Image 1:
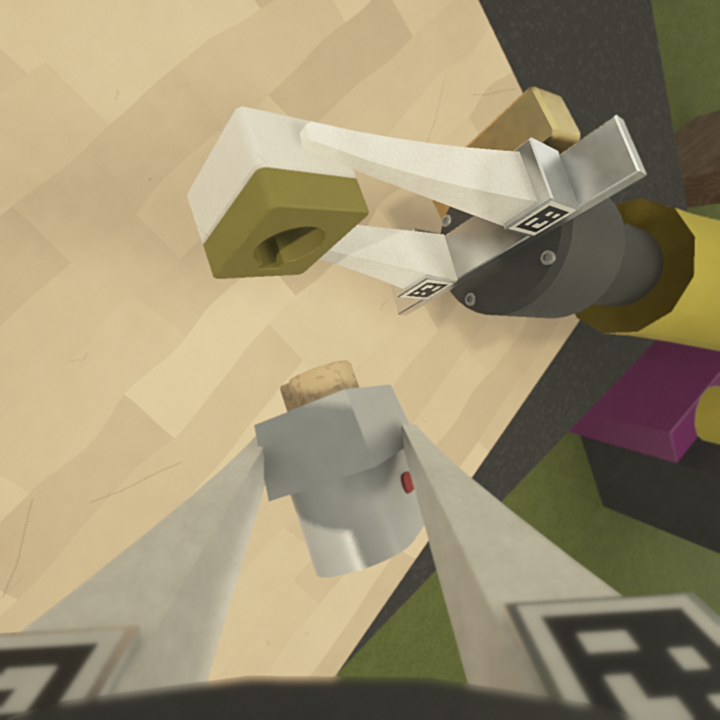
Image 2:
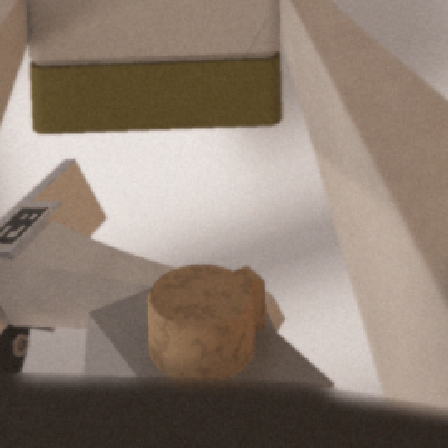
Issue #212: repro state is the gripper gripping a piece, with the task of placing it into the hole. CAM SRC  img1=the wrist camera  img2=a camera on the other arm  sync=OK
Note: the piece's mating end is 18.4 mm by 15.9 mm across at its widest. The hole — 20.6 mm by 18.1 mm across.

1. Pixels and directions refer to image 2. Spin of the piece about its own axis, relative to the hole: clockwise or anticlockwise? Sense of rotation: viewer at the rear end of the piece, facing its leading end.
Clockwise
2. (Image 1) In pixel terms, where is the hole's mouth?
(290, 246)
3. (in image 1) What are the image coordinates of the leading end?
(318, 371)
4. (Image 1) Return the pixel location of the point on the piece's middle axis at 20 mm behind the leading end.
(346, 450)
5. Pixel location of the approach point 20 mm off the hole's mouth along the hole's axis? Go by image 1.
(316, 322)
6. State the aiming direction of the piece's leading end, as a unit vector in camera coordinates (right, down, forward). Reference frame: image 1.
[-0.33, -0.93, 0.14]
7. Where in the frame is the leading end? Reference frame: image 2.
(200, 293)
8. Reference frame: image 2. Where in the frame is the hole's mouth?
(159, 93)
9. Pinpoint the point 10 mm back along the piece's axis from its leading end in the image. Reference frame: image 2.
(202, 358)
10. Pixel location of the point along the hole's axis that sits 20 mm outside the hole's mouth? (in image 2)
(163, 226)
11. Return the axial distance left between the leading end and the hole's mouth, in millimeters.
30.6
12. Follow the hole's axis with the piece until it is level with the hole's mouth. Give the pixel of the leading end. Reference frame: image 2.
(193, 91)
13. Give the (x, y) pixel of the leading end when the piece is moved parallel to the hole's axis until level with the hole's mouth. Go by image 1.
(279, 257)
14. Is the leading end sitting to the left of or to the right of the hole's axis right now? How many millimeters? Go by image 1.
3.3 mm left
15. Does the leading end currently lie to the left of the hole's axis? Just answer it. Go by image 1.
Yes
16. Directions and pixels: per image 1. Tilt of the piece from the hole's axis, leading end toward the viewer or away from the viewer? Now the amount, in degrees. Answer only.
0.0°
